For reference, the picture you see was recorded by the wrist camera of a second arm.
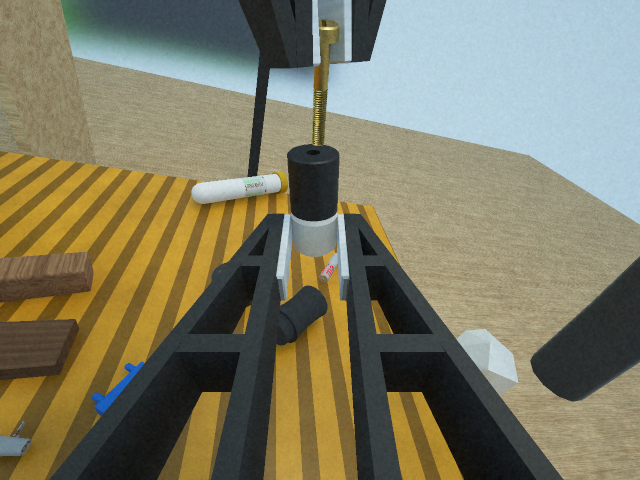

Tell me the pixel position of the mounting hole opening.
(313, 152)
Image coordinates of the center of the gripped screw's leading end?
(317, 143)
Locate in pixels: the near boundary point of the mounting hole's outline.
(313, 154)
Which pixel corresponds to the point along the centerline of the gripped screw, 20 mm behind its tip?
(322, 46)
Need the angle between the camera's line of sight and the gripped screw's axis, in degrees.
59 degrees
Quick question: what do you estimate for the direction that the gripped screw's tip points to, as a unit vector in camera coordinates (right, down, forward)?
[-0.05, 0.66, 0.75]
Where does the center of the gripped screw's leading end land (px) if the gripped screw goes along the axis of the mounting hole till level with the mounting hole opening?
(317, 154)
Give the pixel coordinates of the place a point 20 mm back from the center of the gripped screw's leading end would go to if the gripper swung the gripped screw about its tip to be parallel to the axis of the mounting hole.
(317, 41)
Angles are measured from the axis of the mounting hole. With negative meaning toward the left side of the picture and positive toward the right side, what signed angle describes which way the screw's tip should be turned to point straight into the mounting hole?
+3°
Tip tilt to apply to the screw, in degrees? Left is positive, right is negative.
-3°
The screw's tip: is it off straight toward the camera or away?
Away, by 12°.
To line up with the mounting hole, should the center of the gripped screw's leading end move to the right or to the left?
Left
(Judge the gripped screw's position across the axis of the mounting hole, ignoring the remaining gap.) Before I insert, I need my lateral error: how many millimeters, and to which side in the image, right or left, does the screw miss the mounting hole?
1.1 mm, right
